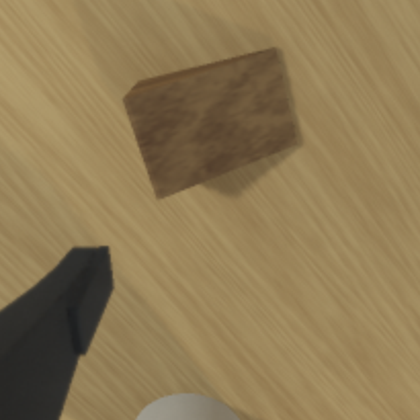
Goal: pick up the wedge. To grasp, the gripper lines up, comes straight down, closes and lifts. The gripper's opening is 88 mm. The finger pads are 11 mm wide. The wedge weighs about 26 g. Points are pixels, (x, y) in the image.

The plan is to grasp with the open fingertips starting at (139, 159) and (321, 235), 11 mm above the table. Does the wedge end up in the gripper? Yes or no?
No
